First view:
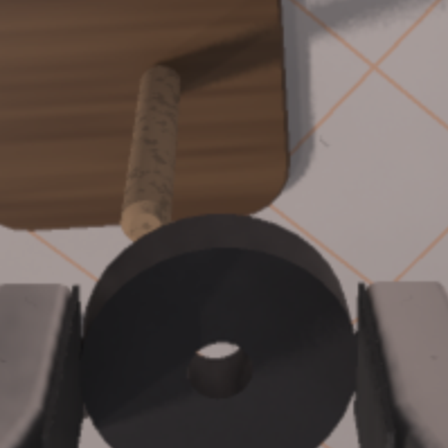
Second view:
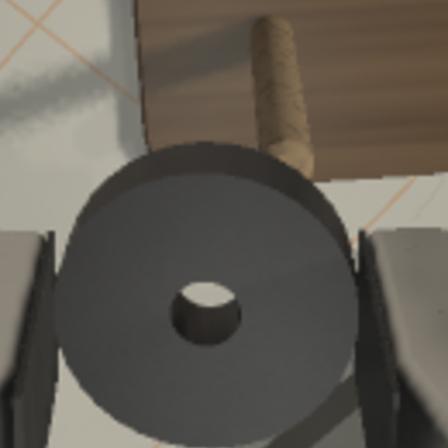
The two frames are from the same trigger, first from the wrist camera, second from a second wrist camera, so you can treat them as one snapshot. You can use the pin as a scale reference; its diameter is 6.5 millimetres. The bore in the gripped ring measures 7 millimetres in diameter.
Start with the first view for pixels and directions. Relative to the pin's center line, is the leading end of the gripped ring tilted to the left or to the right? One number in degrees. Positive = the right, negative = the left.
-3
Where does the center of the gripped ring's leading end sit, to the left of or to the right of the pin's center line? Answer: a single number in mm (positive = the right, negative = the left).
9.2
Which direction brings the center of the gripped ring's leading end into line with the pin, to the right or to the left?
left
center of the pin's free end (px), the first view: (145, 227)
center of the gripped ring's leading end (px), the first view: (216, 331)
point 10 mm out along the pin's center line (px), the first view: (141, 269)
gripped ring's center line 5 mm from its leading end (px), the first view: (219, 357)
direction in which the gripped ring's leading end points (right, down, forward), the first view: [-0.09, -0.30, 0.95]
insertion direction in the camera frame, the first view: [-0.03, -0.30, 0.95]
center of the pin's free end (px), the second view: (287, 169)
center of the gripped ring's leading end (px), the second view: (209, 275)
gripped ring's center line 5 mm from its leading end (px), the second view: (206, 301)
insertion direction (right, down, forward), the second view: [-0.03, -0.23, 0.97]
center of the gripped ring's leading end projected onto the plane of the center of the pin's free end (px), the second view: (209, 173)
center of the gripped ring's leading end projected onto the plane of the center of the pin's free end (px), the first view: (217, 224)
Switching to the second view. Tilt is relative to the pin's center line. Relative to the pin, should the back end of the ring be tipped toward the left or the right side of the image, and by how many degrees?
Toward the right side, 3 degrees
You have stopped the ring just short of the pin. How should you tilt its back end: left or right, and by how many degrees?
Right, 3°
